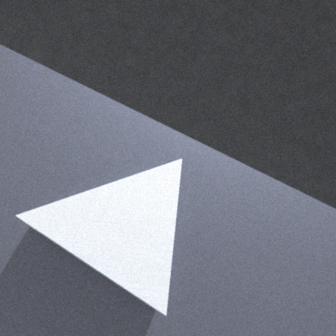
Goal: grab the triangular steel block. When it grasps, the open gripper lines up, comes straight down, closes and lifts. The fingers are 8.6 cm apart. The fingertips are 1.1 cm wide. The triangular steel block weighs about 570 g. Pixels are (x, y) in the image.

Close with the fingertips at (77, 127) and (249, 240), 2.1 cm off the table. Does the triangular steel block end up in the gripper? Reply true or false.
false
